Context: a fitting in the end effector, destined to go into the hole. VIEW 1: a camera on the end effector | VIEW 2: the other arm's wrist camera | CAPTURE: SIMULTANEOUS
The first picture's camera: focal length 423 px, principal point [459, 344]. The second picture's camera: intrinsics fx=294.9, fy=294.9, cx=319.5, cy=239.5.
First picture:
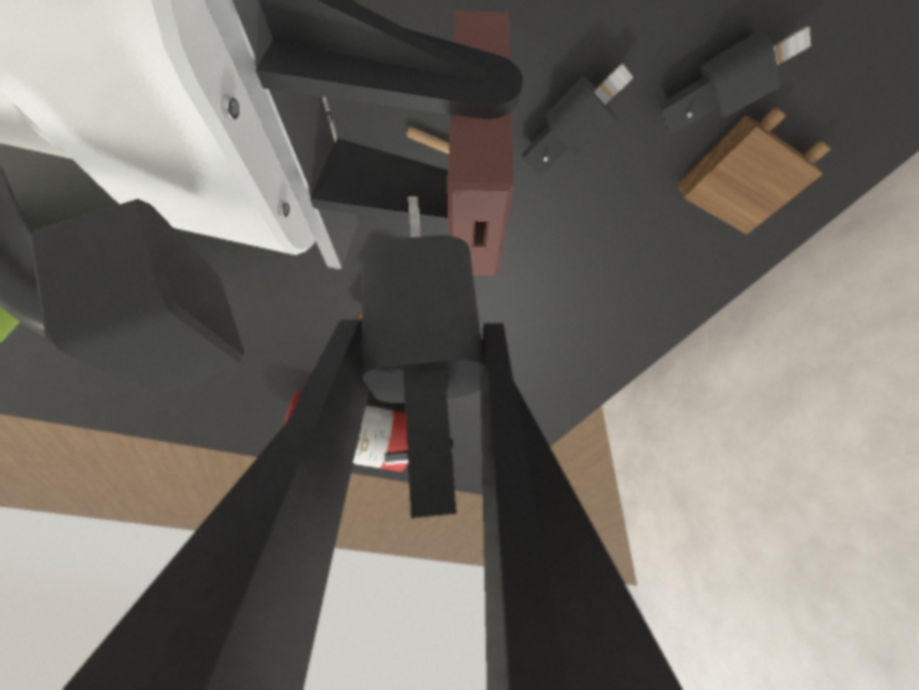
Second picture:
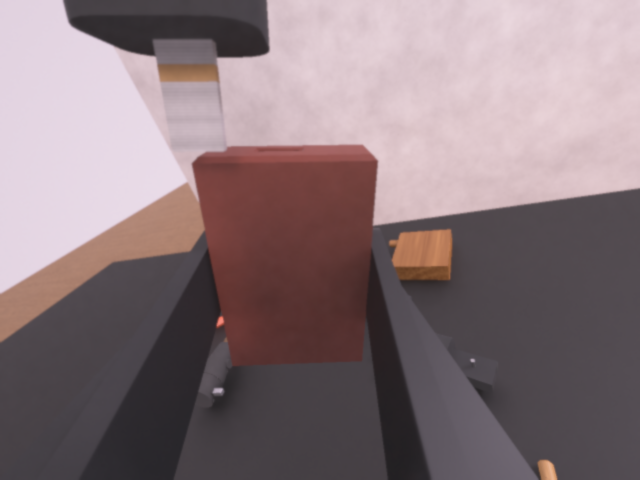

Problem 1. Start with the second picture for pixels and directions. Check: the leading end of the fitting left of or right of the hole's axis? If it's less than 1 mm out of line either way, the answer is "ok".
left

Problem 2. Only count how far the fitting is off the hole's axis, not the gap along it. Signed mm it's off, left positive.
14.3 mm

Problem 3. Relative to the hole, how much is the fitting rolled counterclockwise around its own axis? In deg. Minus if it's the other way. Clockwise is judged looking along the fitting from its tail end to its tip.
0

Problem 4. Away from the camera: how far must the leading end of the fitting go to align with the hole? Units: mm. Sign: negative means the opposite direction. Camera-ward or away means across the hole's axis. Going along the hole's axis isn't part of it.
+11.9

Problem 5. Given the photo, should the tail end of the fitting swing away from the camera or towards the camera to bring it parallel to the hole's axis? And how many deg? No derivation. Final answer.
7° towards

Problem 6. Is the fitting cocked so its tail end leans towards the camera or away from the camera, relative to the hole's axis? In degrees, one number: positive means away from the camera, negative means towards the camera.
+7

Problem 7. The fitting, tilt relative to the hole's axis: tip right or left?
left
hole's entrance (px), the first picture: [480, 234]
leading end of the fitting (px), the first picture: [414, 209]
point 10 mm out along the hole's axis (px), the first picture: [479, 270]
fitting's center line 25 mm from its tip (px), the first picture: [421, 315]
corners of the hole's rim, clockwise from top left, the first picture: [475, 222], [487, 222], [484, 246], [473, 246]
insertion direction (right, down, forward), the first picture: [0.02, -0.93, 0.37]
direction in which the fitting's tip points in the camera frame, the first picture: [-0.10, -0.93, 0.36]
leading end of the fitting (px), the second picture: [200, 151]
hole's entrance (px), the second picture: [279, 149]
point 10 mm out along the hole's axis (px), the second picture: [275, 97]
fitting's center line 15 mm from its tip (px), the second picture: [185, 44]
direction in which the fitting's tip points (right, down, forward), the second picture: [0.01, 0.94, 0.34]
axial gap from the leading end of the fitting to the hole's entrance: 2.4 mm
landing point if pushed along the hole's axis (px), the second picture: [202, 166]
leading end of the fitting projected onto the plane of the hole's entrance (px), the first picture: [415, 200]
